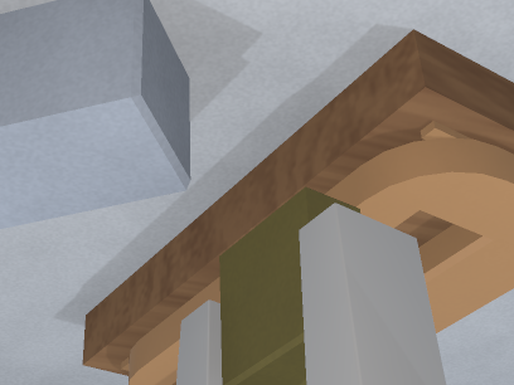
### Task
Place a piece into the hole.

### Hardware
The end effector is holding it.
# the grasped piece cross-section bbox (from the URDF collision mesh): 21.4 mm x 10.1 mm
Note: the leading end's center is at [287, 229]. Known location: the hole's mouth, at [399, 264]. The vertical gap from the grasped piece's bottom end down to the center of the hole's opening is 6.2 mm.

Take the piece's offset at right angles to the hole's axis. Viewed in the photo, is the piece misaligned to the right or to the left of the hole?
Left

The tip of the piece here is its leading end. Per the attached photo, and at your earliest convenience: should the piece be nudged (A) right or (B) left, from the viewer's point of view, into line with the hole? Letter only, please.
A

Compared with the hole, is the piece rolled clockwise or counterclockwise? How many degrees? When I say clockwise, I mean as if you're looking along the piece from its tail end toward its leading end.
0°

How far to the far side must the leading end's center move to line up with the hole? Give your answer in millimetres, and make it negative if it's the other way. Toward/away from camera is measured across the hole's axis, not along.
25

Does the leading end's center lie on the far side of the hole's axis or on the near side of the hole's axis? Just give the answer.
Near side

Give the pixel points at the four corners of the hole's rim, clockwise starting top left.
[318, 286], [420, 215], [484, 241], [381, 307]

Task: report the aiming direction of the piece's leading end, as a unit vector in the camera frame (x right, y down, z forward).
[-0.06, -0.79, 0.61]

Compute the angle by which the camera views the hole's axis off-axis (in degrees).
60°

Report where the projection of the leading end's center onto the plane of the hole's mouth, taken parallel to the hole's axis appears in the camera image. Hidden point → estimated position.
[284, 195]

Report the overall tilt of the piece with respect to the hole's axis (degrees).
1°
